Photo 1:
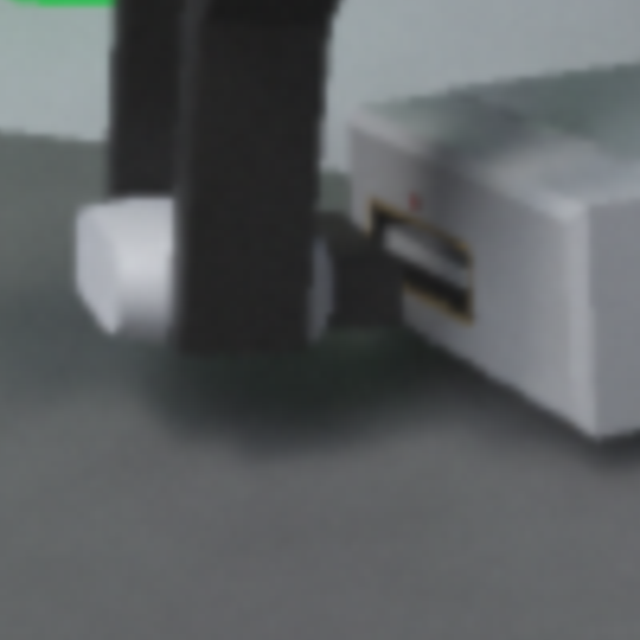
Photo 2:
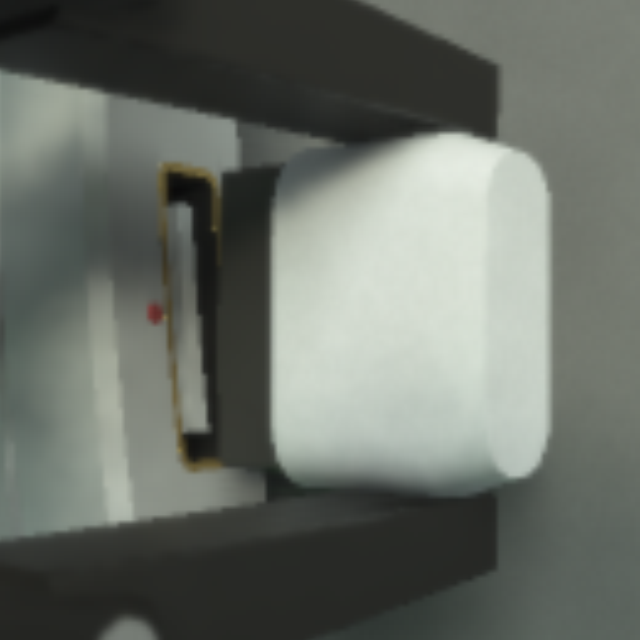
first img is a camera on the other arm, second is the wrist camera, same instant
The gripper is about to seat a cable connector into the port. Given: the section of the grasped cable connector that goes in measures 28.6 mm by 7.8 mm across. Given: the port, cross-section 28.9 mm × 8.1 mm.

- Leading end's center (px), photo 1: (369, 266)
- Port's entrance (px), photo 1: (418, 259)
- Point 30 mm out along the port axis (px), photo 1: (175, 301)
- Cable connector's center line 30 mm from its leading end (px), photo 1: (115, 269)
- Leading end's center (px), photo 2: (243, 318)
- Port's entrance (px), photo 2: (197, 315)
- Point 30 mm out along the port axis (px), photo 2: (455, 272)
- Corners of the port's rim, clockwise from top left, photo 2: (163, 169), (212, 179), (234, 457), (185, 463)
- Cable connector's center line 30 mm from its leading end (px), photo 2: (496, 314)
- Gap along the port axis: 5.8 mm
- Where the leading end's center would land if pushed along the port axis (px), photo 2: (199, 326)
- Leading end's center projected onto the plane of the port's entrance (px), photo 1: (415, 258)
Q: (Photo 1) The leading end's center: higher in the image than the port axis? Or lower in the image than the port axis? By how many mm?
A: Higher, 0.1 mm
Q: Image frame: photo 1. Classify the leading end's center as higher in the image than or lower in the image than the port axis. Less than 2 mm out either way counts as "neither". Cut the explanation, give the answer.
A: neither
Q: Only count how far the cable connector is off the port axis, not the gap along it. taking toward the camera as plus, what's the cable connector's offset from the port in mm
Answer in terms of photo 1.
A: -1.1 mm
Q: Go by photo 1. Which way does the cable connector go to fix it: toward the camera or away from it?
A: Toward the camera, 1.1 mm.
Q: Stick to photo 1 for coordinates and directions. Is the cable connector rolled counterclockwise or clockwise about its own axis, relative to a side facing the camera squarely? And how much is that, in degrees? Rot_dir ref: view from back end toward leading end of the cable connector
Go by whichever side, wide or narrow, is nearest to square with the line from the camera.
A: Clockwise, 13°
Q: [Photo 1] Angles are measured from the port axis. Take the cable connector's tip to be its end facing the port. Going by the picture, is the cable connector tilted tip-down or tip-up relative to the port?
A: tip-down
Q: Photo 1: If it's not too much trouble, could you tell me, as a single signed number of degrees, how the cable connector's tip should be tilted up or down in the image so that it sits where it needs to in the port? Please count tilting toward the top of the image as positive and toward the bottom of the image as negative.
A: +9°
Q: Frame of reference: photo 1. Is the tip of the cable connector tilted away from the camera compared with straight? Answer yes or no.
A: no
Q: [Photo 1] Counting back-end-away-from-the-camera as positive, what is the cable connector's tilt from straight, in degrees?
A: 5 degrees
